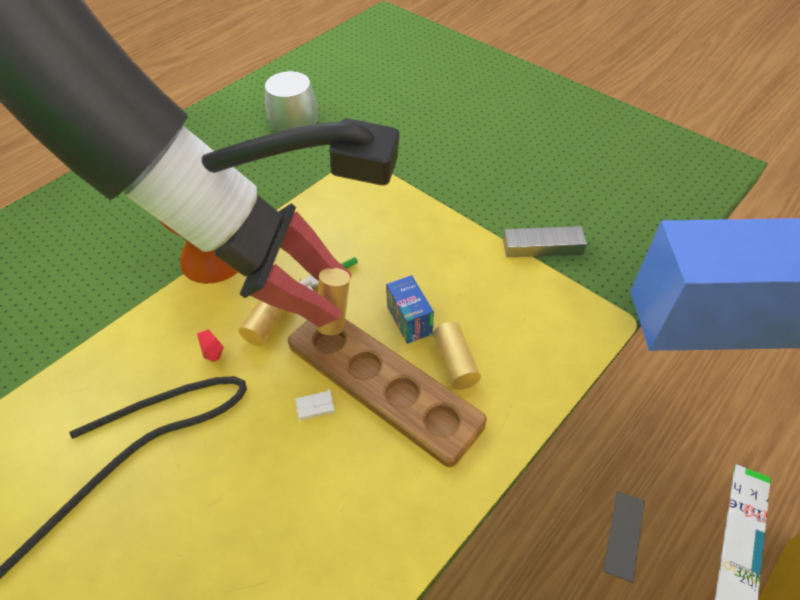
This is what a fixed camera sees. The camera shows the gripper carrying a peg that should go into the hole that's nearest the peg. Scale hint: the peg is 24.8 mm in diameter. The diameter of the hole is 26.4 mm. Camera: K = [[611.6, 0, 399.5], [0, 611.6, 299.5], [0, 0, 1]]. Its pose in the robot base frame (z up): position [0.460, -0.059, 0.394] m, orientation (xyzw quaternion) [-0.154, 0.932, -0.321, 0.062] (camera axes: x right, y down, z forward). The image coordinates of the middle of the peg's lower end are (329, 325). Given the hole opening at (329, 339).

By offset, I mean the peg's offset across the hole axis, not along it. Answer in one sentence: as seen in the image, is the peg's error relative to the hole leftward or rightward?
Its error is rightward.
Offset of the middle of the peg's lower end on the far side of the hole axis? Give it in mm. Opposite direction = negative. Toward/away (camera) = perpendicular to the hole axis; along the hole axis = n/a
10.2
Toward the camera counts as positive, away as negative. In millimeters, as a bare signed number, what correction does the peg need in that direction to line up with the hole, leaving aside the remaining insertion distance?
10.2
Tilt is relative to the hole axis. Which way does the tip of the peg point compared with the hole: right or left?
Left
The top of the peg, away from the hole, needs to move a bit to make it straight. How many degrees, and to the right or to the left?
12° to the left
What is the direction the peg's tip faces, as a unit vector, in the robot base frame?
[0.07, 0.30, -0.95]
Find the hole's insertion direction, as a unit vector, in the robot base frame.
[0.00, 0.00, -1.00]
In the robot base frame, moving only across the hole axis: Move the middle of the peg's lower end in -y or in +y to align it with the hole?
+y
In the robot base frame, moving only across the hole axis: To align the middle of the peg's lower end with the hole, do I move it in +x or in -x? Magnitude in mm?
3.3 mm -x
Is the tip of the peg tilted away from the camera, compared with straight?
No
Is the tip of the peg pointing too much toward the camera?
Yes
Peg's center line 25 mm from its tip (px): (332, 302)
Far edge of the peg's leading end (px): (327, 316)
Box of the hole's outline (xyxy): [313, 326, 344, 352]
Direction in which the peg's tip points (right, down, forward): [-0.14, 0.79, 0.59]
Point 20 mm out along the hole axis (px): (326, 325)
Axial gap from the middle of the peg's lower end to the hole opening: 4.9 mm
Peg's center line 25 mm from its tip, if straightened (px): (326, 307)
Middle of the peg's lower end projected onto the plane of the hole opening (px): (330, 329)
